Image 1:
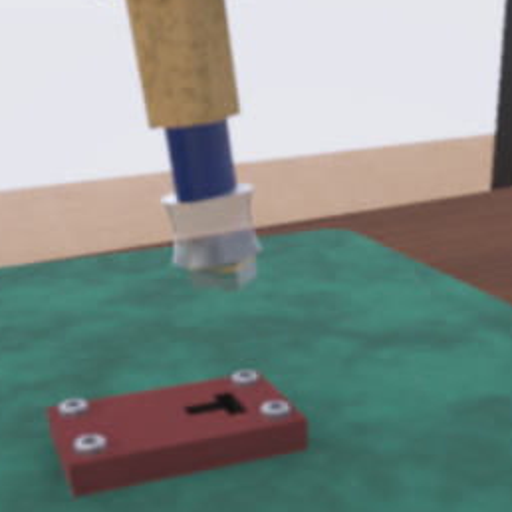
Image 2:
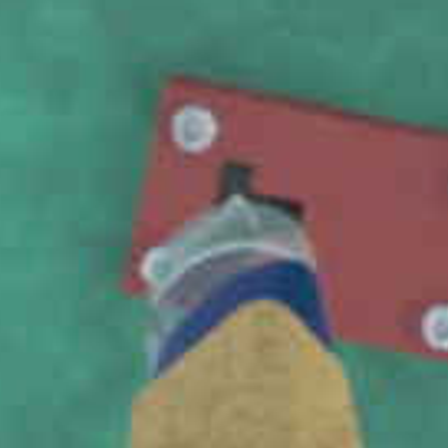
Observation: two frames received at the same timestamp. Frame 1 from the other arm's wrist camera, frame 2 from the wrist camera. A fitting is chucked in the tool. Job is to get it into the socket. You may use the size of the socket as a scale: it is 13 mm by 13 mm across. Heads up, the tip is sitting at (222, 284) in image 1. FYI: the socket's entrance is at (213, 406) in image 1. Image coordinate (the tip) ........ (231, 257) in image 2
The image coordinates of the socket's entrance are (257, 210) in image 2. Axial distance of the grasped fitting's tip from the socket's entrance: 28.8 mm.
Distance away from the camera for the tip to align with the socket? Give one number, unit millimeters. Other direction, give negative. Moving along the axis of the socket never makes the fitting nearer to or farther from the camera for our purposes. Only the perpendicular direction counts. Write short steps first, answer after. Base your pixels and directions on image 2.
Image 2: tip at (231, 257), socket at (257, 210)
Image 1: tip at (222, 284), socket at (213, 406)
Let g be the gap along the axis, d the offset away from image 2's camera, and s the offset to the right in image 2
s ≈ -3.0 mm
In image 2 it looks 5.8 mm out along the axis: 0.3 g + 0.95 d + 0.02 s = 5.8
In image 1 it looks 25.8 mm out along the axis: 0.92 g + 0.36 d - 0.16 s = 25.8
Solving: g = 28.6 mm, d = -2.9 mm
Answer: +2.9

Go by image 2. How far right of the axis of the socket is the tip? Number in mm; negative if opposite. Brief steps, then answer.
Tip at (231, 257), socket at (257, 210)
Gap along the axis ≈ 28.8 mm
Pushed straight in, it lands at (238, 189)
Its miss has a component of 20.3 px left
Scale that way ≈ 6.83 px/mm
Offset = 20.3 / 6.83 = 3.0 mm
Answer: -3.0

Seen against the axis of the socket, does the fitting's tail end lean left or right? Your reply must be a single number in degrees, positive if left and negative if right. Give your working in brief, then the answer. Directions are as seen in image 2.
Tip at (231, 257)
30 mm back along its center line: (239, 385)
If it were straight, that would be at (221, 362)
The difference has a component of 19.5 px right
At about 9.92 px/mm, that's 19.5 / 9.92 = 2.0 mm
Its tail end leans asin(2.0 / 30) = 4° that way, so its tip points left
Answer: -4

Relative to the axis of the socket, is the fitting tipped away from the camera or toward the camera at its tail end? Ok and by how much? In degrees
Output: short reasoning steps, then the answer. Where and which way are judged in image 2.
Tip at (231, 257)
30 mm back along its center line: (239, 385)
If it were straight, that would be at (221, 362)
The difference has a component of 22.5 px away from the camera
At about 9.74 px/mm, that's 22.5 / 9.74 = 2.3 mm
Its tail end leans asin(2.3 / 30) = 4° that way, so its tip points toward the camera
Answer: away, 4 degrees

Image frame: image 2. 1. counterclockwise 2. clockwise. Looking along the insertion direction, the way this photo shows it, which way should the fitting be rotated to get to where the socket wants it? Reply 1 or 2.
1

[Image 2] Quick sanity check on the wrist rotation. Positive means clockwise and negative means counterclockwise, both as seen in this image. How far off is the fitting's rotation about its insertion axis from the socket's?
37°
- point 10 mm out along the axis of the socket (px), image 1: (210, 365)
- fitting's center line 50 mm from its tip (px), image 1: (180, 23)
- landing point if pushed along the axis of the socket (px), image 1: (230, 408)
